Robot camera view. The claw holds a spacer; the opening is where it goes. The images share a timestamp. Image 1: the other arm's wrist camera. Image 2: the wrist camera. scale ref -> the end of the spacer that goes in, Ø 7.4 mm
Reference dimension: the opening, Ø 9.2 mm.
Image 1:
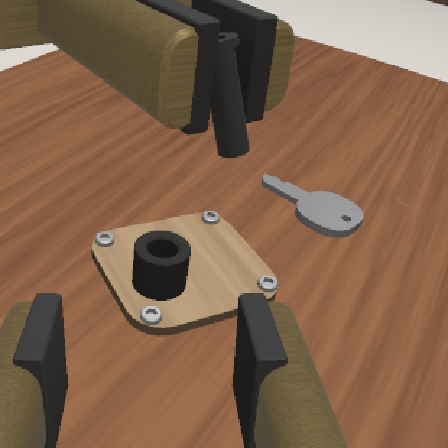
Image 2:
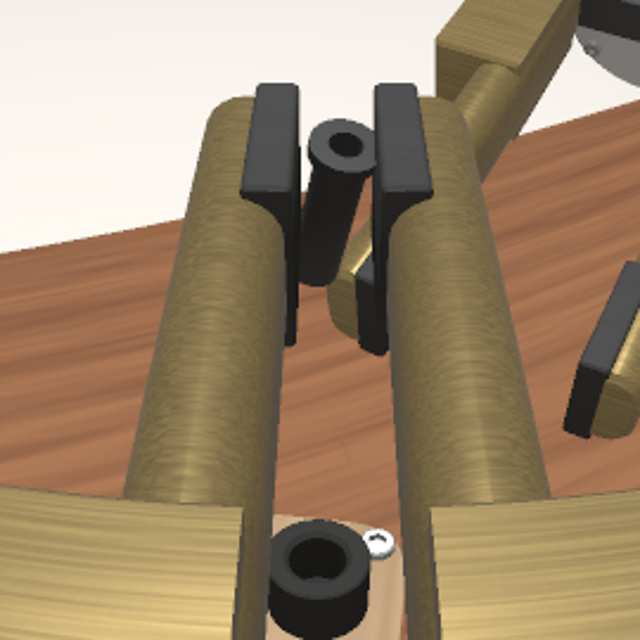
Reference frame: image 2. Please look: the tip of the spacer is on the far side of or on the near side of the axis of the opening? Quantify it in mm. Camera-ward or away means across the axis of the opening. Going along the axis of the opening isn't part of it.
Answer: 23 mm to the far side
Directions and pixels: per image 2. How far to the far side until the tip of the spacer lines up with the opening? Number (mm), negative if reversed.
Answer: -23
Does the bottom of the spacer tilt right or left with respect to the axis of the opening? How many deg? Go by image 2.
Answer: 9° left
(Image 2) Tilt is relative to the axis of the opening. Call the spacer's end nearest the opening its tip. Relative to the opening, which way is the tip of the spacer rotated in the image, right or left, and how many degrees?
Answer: Left, 9 degrees
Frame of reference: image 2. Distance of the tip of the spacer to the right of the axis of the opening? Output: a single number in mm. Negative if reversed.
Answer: -1
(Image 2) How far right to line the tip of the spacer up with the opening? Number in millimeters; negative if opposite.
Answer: 1
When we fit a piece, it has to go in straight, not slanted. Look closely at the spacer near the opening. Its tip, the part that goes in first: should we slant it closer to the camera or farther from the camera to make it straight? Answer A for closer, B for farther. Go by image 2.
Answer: A
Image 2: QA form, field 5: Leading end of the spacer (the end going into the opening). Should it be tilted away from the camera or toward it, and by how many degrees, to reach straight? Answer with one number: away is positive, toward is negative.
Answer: -14°
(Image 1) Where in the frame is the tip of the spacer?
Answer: (233, 151)
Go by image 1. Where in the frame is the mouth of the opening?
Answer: (162, 246)
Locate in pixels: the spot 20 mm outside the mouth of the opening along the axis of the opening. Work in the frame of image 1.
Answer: (168, 188)
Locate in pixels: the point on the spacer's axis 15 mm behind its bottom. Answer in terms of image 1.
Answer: (223, 89)
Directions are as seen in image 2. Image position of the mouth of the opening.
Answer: (317, 556)
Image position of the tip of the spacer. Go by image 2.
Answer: (313, 267)
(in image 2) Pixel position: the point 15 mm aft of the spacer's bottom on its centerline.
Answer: (331, 203)
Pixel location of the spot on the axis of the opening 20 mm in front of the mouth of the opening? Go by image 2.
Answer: (317, 480)
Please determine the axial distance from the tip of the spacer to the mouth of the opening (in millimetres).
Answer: 43
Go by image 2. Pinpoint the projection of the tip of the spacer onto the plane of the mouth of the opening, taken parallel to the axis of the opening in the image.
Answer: (314, 456)
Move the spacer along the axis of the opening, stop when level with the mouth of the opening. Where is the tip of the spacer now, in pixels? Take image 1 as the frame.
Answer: (210, 292)
